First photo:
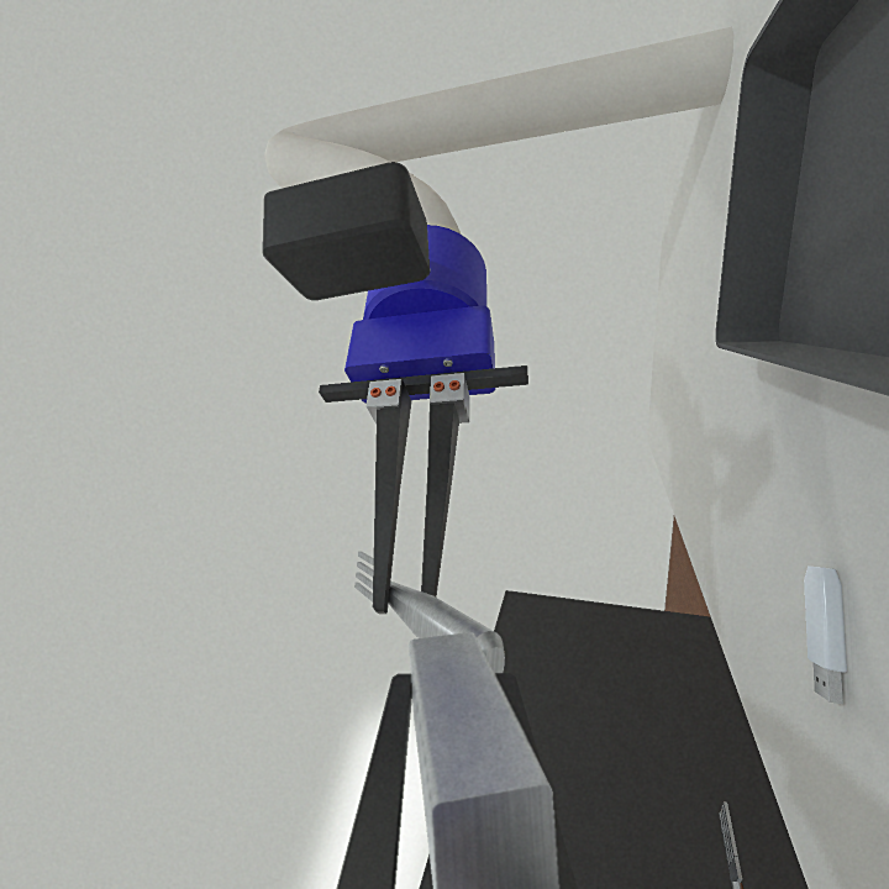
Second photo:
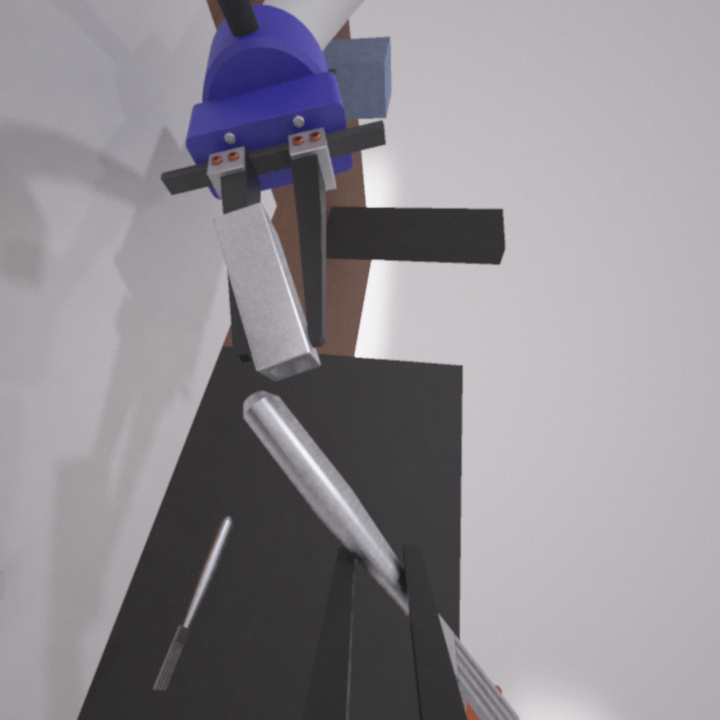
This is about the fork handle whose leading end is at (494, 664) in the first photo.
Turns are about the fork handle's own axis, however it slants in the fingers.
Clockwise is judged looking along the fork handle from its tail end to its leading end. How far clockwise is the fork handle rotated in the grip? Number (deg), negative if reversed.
-11
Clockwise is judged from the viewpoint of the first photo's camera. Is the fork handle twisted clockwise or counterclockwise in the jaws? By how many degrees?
Clockwise, 11°
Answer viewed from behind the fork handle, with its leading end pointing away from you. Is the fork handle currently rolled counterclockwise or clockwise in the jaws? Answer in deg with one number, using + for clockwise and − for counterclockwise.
-11
